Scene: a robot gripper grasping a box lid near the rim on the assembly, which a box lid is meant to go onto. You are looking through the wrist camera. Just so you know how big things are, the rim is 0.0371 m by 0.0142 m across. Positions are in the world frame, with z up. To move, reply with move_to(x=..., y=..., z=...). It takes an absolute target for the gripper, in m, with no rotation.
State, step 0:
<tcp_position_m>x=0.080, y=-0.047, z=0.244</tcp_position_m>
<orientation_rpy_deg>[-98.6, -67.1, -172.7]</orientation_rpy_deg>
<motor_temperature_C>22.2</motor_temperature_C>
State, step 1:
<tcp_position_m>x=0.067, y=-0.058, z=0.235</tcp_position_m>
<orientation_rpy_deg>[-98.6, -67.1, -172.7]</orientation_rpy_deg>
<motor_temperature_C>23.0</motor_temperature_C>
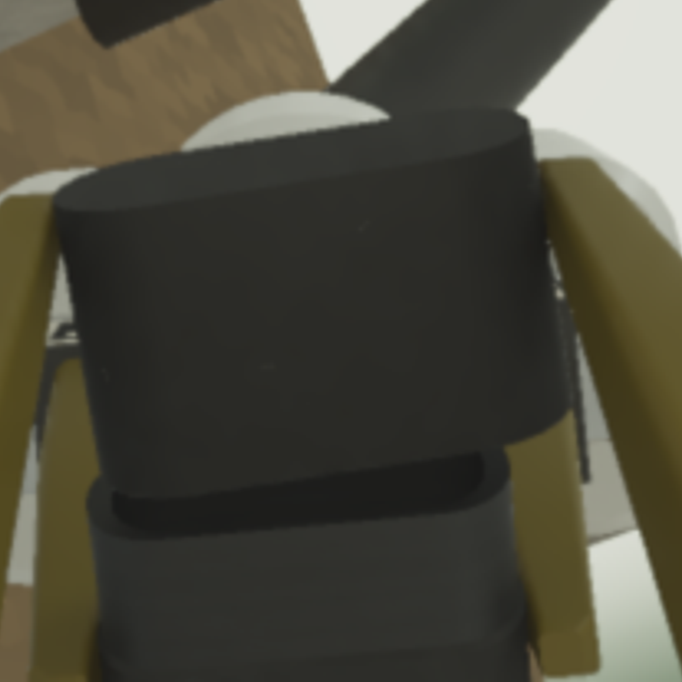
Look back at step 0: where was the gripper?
x=0.080, y=-0.047, z=0.244
